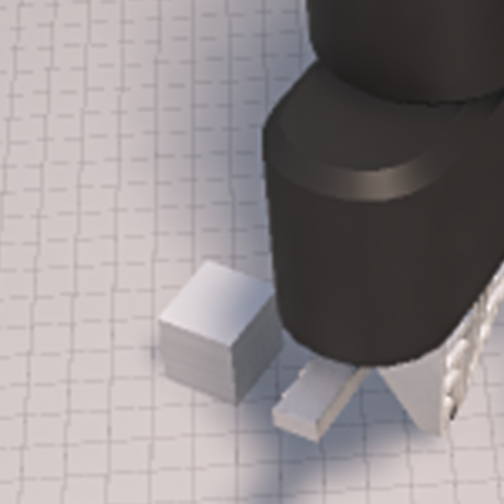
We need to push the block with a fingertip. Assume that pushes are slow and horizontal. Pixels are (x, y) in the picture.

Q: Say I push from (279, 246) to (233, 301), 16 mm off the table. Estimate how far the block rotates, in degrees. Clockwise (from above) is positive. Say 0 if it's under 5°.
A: 0
